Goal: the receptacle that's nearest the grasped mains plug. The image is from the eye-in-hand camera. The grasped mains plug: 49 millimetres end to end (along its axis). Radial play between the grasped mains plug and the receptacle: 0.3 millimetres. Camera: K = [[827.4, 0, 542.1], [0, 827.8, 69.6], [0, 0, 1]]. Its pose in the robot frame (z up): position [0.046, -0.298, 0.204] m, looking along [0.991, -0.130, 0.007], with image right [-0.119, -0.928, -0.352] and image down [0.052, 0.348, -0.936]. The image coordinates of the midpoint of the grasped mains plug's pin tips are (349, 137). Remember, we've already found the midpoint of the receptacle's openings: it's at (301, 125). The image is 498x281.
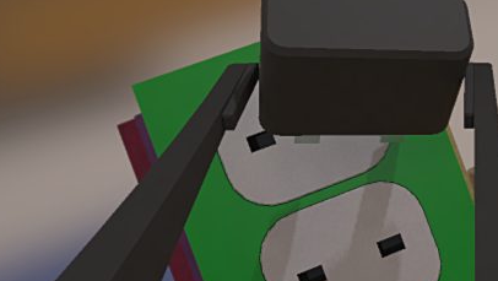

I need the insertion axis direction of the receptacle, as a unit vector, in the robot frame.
[1.00, 0.05, 0.00]
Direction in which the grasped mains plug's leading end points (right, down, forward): [-0.27, 0.60, 0.75]
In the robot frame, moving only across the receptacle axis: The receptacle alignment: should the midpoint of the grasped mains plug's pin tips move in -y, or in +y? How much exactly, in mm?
+y, 11 mm
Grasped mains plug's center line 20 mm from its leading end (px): (357, 93)
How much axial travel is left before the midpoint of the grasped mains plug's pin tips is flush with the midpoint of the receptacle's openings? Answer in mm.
Hard to tell when looking along the axis: about 0 to 21 mm. A side view would settle it.
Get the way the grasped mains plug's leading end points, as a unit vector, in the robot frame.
[0.81, 0.37, -0.47]
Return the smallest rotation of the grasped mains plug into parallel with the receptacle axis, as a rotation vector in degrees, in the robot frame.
[2, -28, -20]
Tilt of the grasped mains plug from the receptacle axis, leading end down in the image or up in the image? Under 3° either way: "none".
Down
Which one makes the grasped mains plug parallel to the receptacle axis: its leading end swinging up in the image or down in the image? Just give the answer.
Up
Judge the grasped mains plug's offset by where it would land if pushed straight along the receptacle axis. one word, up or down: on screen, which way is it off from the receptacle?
down
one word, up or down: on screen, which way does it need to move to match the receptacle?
up
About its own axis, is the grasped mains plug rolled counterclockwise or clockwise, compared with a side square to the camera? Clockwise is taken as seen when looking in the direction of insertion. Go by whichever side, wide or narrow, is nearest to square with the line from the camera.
Counterclockwise
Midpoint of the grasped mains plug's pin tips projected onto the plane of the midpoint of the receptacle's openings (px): (350, 137)
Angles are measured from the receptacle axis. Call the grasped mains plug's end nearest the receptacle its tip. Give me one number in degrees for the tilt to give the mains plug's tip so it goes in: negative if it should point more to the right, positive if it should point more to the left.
-8°
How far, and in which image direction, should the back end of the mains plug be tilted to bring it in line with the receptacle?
8° to the left
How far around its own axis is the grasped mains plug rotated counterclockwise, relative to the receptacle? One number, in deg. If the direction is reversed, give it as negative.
-18
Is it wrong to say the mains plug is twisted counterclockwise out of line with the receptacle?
Yes
